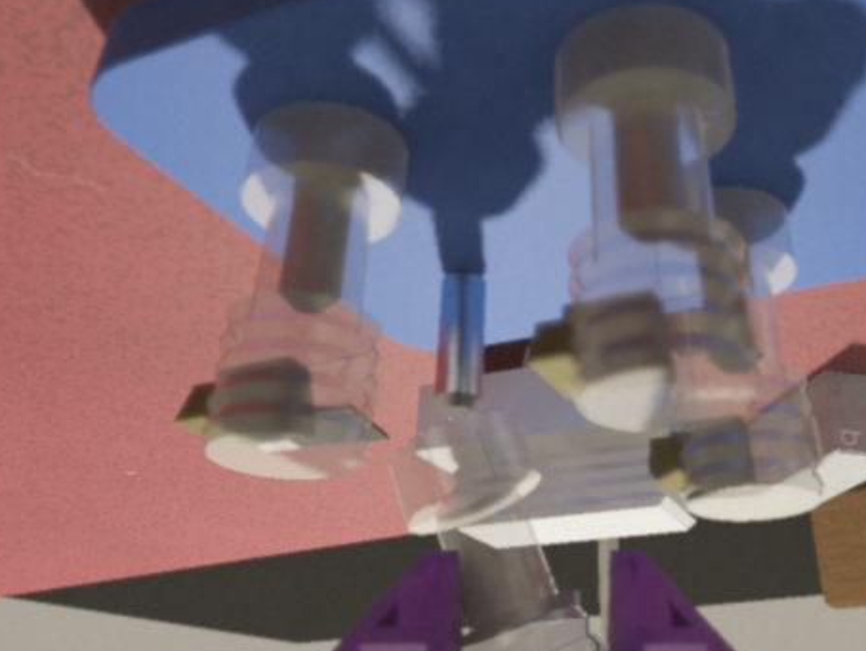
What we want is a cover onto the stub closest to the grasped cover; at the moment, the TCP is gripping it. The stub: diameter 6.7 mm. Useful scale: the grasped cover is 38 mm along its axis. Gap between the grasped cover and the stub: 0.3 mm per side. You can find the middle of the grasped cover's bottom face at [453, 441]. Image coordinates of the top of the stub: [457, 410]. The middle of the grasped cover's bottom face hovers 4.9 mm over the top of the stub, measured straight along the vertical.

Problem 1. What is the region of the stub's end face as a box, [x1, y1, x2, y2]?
[444, 406, 470, 415]
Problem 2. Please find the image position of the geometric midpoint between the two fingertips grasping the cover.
[534, 594]
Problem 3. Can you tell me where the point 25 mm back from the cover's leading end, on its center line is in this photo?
[520, 631]
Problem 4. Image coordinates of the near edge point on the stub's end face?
[457, 406]
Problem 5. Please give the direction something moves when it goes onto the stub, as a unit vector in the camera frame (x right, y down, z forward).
[0.00, -0.85, 0.53]
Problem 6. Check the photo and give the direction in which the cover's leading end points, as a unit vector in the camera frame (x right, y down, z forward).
[-0.37, -0.79, 0.49]
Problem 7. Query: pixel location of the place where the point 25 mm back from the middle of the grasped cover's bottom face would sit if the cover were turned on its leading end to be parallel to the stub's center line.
[443, 647]
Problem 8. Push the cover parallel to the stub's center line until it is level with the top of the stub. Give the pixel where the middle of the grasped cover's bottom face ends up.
[455, 406]
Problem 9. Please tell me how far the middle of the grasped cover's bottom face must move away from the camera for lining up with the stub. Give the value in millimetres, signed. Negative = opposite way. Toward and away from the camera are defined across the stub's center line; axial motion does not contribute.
2
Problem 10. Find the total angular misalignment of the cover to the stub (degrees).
22°
